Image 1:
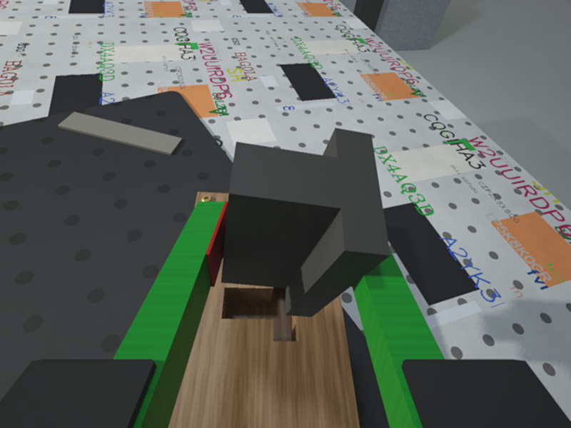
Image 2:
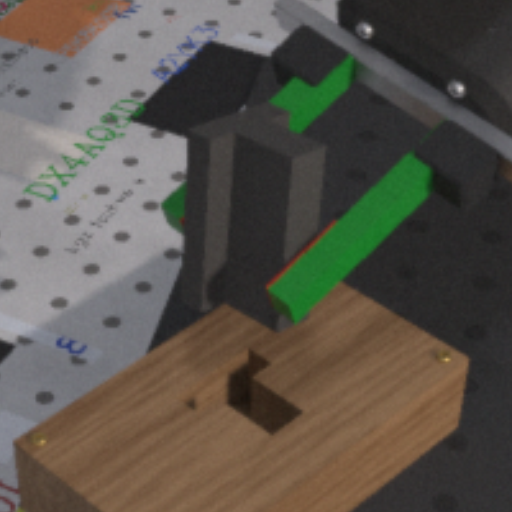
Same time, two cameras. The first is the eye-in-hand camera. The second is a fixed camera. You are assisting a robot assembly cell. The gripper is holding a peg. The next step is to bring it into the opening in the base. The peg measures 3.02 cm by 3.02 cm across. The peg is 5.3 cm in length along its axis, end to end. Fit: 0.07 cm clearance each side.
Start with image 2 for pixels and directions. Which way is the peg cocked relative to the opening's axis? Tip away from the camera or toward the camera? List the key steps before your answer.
If it were straight, the peg would be seen about 50° from end-on
It's seen about 60° from end-on
Its back end leans 60 - 50 = 10° away from the camera, so its tip points toward the camera
Final answer: toward

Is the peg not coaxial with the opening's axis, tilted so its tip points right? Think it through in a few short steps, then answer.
Tip at (255, 304)
50 mm back along its center line: (267, 142)
If it were straight, that would be at (260, 158)
The difference has a component of 6.9 px right
At about 3.79 px/mm, that's 6.9 / 3.79 = 1.8 mm
Its back end leans asin(1.8 / 50) = 2° that way, so its tip points left
Final answer: no

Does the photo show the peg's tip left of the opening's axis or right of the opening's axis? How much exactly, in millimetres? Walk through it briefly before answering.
Tip at (255, 304), opening at (249, 397)
Gap along the axis ≈ 34.4 mm
Pushed straight in, it lands at (251, 392)
Its miss has a component of 2.0 px right
Scale that way ≈ 3.34 px/mm
Offset = 2.0 / 3.34 = 0.6 mm
Final answer: right, 0.6 mm

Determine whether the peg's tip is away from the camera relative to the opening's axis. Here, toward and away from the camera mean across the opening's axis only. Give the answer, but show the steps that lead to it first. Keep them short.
Image 2: tip at (255, 304), opening at (249, 397)
Image 1: tip at (268, 268), opening at (260, 303)
Let g be the gap along the axis, d the offset away from image 2's camera, and s the offset to the right in image 2
s ≈ 0.6 mm
In image 2 it looks 26.5 mm out along the axis: 0.73 g + 0.69 d = 26.5
In image 1 it looks 11.6 mm out along the axis: 0.39 g - 0.62 d - 0.68 s = 11.6
Solving: g = 34.2 mm, d = 2.2 mm
Final answer: yes
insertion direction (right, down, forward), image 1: [-0.11, 0.62, 0.77]
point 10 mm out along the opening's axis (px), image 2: (250, 373)
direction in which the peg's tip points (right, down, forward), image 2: [-0.03, 0.83, 0.56]
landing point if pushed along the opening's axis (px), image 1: (262, 308)

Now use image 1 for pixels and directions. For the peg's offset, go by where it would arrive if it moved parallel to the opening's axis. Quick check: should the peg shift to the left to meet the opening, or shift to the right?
It should shift to the left.
